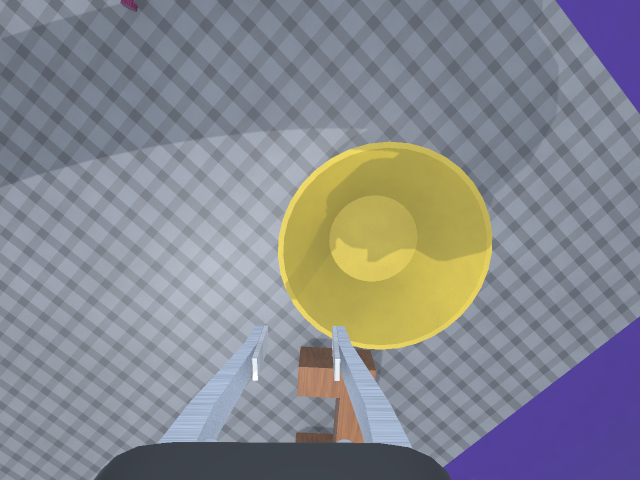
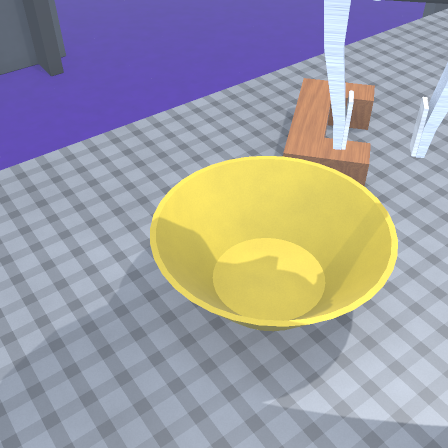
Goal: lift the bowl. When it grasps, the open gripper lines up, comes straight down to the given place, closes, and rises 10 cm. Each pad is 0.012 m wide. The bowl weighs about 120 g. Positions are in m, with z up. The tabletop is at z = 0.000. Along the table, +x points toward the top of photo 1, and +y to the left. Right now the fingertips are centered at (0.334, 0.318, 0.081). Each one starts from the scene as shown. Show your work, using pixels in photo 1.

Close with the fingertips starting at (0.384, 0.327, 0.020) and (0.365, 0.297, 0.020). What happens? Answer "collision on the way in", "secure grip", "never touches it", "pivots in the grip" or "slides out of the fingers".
Open fingertips: (292, 228) and (333, 253)
Their height above the table: 0.020 m
Way in: a finger hits the bowl at (281, 241).
Answer: collision on the way in

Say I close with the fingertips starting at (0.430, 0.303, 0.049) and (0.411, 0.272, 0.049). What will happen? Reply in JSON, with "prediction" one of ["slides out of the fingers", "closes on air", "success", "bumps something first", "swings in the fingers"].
Open fingertips: (327, 163) and (376, 195)
Their height above the table: 0.049 m
Way in: clear.
Between the pads: nothing. They close 0.003 m short of it.
Answer: {"prediction": "closes on air"}
